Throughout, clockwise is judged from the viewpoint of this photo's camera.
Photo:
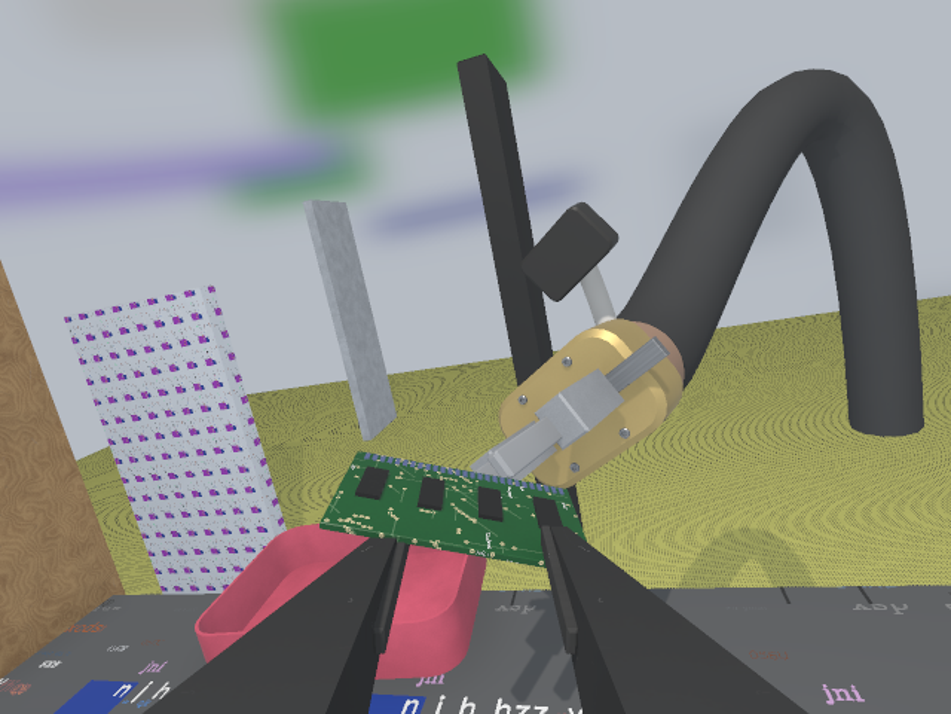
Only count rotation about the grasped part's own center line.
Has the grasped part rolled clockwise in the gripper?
Yes
